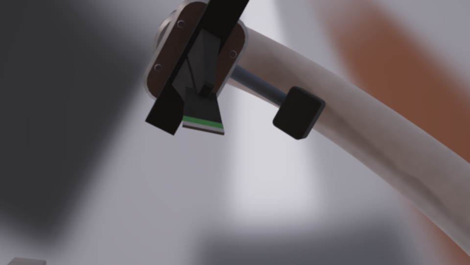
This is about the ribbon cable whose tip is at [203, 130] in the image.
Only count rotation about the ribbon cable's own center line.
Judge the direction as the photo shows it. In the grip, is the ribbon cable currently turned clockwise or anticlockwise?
Anticlockwise
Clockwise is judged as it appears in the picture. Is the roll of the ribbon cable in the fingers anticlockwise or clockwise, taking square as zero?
Anticlockwise
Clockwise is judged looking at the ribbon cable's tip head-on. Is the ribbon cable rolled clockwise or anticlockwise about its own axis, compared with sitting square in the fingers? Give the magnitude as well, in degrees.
Anticlockwise, 17°
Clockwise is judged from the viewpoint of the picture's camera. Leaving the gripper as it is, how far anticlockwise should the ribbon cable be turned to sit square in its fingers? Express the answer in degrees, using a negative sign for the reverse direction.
-17
